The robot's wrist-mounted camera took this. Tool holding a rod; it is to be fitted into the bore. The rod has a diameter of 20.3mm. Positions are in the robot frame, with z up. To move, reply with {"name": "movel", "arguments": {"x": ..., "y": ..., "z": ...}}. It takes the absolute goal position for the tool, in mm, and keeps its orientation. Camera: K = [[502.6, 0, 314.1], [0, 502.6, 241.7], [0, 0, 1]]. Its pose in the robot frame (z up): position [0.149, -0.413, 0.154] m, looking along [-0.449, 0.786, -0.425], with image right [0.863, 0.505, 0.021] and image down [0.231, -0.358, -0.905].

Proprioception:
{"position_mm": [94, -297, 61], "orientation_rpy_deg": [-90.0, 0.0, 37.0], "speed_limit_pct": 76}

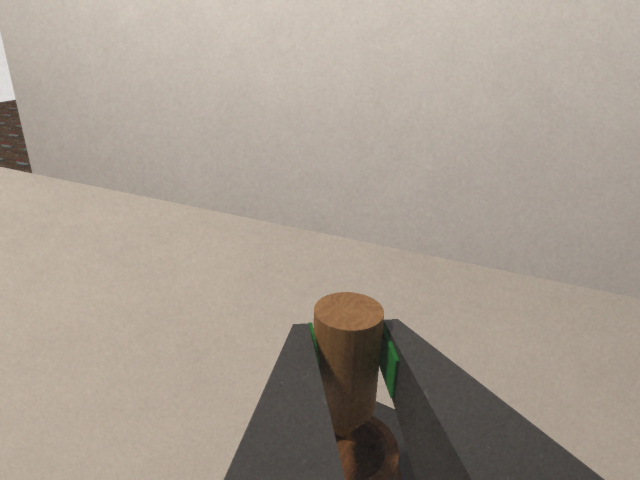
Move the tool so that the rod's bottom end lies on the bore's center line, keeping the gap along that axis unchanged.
{"name": "movel", "arguments": {"x": 97, "y": -300, "z": 61}}
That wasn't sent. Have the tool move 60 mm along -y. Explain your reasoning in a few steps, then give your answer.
Now at [94, -297, 61]
Move by [0, -60, 0]
x: 94 + 0 = 94
y: -297 - 60 = -357
z: 61 + 0 = 61
So: {"name": "movel", "arguments": {"x": 94, "y": -357, "z": 61}}
